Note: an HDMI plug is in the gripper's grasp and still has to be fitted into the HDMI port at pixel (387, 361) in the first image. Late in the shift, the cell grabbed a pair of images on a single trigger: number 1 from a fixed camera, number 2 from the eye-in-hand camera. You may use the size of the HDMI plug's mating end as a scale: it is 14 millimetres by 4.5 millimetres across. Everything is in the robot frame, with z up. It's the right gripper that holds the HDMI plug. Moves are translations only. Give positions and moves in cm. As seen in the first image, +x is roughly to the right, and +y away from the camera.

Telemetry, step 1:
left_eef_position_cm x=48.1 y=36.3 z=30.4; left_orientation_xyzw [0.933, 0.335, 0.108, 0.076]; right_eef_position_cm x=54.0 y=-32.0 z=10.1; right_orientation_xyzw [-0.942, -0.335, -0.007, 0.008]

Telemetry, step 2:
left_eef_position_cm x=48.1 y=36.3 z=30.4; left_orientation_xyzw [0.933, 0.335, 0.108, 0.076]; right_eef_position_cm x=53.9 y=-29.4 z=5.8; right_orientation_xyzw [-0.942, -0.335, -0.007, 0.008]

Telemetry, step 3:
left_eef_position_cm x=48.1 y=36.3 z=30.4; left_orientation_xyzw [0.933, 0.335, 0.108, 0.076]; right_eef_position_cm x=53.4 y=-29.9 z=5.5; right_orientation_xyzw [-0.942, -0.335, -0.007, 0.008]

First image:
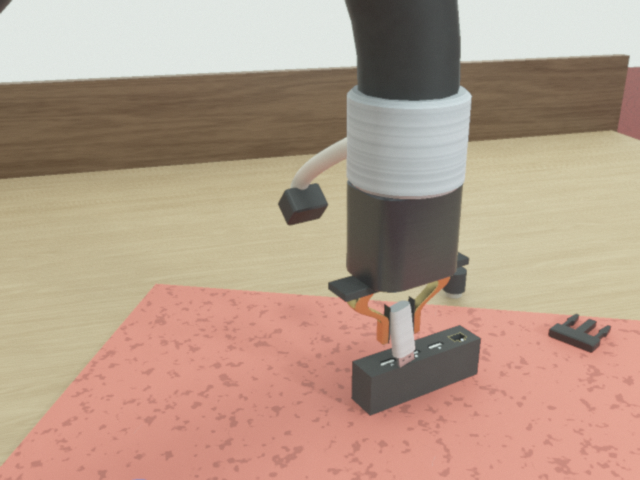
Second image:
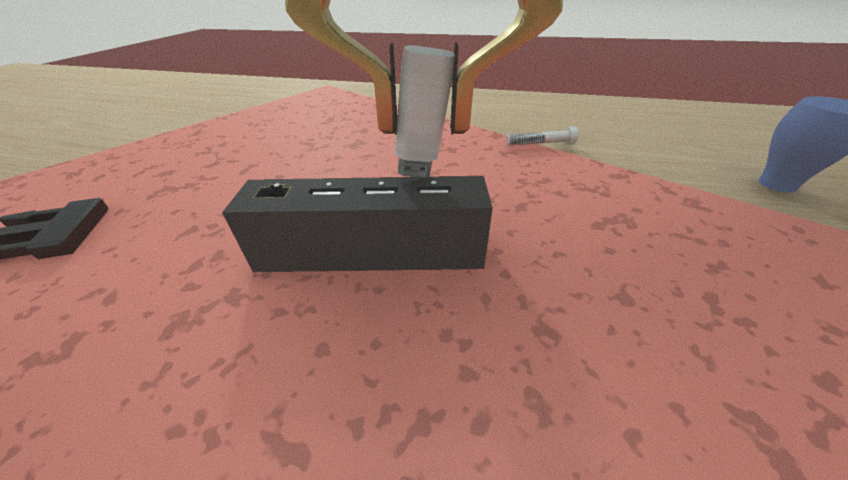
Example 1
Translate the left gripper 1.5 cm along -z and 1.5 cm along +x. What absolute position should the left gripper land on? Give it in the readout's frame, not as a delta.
x=49.6 y=36.3 z=28.9

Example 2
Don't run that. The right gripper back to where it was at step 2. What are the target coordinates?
x=53.9 y=-29.4 z=5.8
